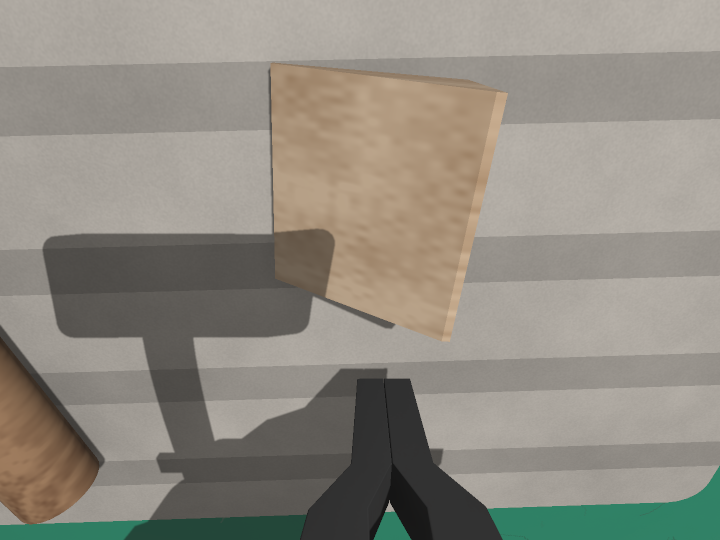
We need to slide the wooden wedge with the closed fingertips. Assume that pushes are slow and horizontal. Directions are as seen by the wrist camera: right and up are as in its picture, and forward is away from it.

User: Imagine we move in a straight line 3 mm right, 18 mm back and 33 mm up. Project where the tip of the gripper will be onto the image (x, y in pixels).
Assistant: [399, 295]

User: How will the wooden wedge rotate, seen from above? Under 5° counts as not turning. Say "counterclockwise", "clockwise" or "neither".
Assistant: neither
